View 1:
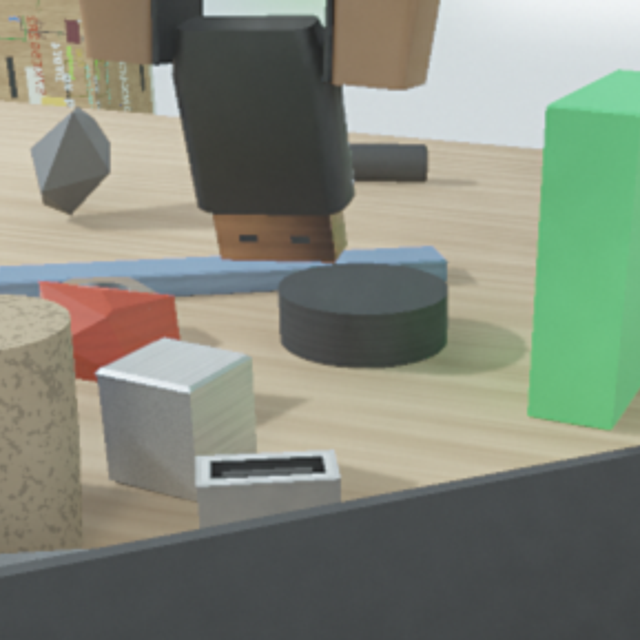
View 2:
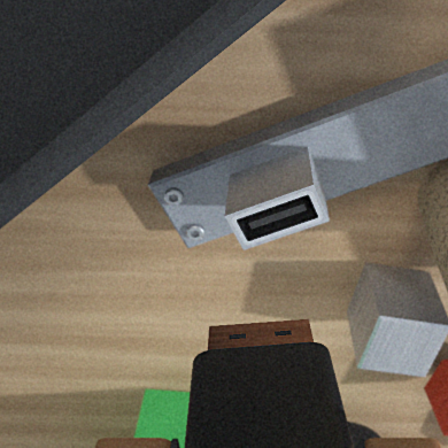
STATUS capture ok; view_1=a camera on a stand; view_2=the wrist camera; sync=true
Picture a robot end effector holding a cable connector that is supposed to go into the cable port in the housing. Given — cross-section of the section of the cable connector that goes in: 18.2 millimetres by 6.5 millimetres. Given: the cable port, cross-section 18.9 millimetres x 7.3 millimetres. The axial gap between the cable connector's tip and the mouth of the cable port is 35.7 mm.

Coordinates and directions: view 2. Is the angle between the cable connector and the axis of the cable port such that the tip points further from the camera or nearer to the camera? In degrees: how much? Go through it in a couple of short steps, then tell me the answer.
Tip at x=259, y=336
20 mm back along its center line: x=266, y=424
If it were straight, that would be at x=258, y=438
The difference has a component of 12.6 px nearer to the camera
At about 4.15 px/mm, that's 12.6 / 4.15 = 3.0 mm
Its back end leans asin(3.0 / 20) = 9° that way, so its tip points further from the camera
Answer: Further, 9°
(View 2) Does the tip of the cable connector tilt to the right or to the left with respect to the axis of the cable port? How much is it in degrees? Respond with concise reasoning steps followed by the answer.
Tip at x=259, y=336
20 mm back along its center line: x=266, y=424
If it were straight, that would be at x=258, y=438
The difference has a component of 8.4 px to the right
At about 6.7 px/mm, that's 8.4 / 6.7 = 1.3 mm
Its back end leans asin(1.3 / 20) = 4° that way, so its tip points to the left
Answer: Left, 4°
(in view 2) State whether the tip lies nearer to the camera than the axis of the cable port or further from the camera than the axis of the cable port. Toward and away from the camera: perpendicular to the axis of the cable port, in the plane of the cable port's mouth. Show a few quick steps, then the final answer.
View 2: tip at x=259, y=336, cable port at x=277, y=218
View 1: tip at x=284, y=253, cable port at x=267, y=467
Let g be the gap along the axis, d the offset away from view 2's camera, and s the offset to the right in view 2
s ≈ -3.9 mm
In view 2 it looks 21.5 mm out along the axis: 0.57 g + 0.82 d + 0.02 s = 21.5
In view 1 it looks 32.2 mm out along the axis: 0.9 g + 0.4 d + 0.15 s = 32.2
Solving: g = 35.8 mm, d = 1.4 mm
Answer: Further
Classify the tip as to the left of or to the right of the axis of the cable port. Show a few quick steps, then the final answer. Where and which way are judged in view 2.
Tip at x=259, y=336, cable port at x=277, y=218
Gap along the axis ≈ 35.7 mm
Pushed straight in, it lands at x=261, y=223
Its miss has a component of 15.9 px to the left
Scale that way ≈ 4.11 px/mm
Offset = 15.9 / 4.11 = 3.9 mm
Answer: Left
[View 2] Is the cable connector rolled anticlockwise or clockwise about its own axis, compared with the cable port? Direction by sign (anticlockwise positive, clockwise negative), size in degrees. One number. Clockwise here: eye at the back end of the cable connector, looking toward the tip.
-21
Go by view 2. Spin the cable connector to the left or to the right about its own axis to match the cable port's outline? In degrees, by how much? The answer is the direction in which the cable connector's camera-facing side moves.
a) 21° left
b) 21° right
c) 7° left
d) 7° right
a
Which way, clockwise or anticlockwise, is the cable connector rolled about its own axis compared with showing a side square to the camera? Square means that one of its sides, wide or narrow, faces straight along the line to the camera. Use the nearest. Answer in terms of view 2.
Clockwise
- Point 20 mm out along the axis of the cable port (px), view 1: x=261, y=352
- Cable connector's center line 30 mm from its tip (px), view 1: x=252, y=48
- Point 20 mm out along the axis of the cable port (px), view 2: x=279, y=273
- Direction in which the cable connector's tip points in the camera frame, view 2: [-0.10, -0.36, 0.93]
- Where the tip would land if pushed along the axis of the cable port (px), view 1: x=292, y=466
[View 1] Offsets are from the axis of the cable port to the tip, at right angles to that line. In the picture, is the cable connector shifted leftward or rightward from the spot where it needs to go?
It's shifted rightward.
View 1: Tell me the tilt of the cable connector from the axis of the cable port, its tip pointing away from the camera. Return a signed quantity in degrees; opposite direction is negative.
7
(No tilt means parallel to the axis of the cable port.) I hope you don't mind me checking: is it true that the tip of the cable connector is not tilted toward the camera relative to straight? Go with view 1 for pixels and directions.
Yes
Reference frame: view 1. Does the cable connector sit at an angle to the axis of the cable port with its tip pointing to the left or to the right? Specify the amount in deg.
Right, 6°
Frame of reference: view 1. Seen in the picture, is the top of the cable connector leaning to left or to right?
left
